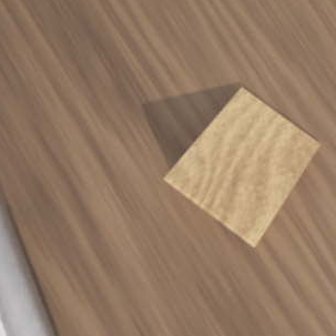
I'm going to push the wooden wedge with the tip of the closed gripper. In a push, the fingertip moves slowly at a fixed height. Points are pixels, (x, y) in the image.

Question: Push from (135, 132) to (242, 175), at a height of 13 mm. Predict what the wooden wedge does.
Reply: It slides along with almost no turn.
